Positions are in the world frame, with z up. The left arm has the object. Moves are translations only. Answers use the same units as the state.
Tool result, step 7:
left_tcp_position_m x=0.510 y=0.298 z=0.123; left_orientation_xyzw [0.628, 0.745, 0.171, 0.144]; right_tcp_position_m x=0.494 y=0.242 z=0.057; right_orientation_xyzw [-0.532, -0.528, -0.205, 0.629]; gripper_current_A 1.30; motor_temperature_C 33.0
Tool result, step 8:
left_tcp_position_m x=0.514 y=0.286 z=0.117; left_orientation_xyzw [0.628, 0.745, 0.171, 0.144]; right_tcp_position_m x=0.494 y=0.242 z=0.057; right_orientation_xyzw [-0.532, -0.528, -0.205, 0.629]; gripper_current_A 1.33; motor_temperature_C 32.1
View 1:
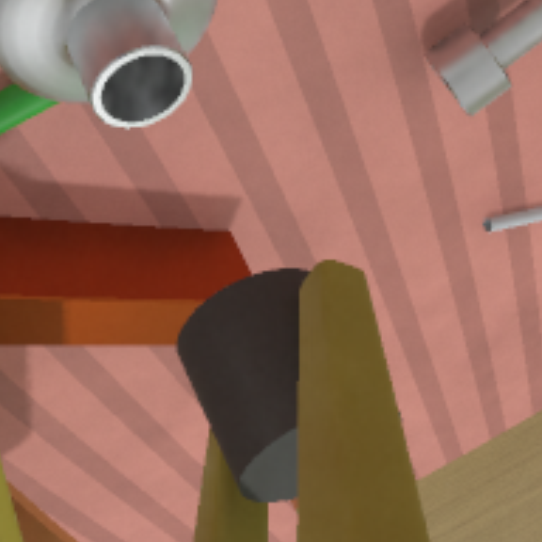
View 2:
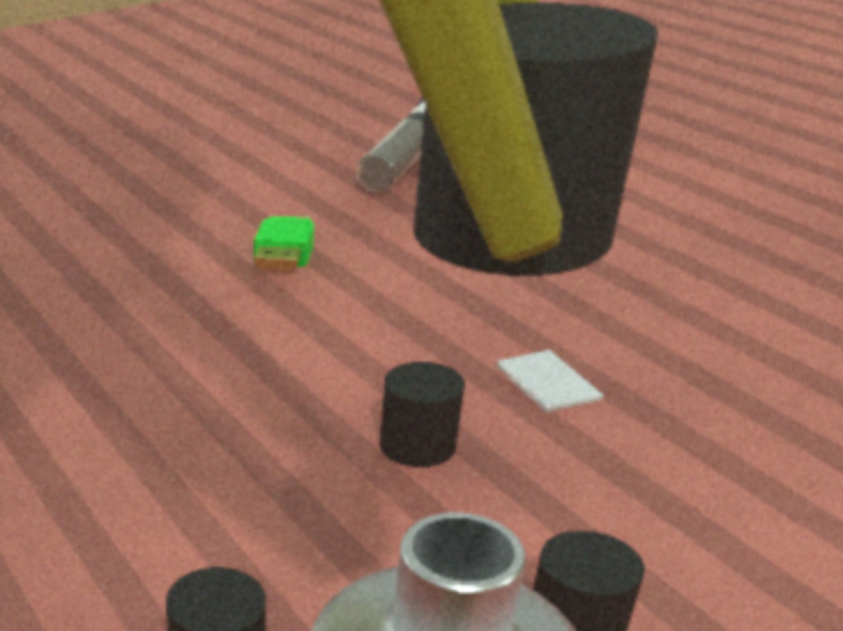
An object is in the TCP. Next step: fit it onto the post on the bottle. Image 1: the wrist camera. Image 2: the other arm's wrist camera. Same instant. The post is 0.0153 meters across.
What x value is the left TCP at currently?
0.514

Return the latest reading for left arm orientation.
[0.628, 0.745, 0.171, 0.144]

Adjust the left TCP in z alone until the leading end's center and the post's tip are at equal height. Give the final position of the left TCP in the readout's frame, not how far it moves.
x=0.514 y=0.286 z=0.076

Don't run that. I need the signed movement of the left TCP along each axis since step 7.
x=0.004 y=-0.012 z=-0.006

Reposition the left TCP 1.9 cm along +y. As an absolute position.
x=0.514 y=0.305 z=0.117
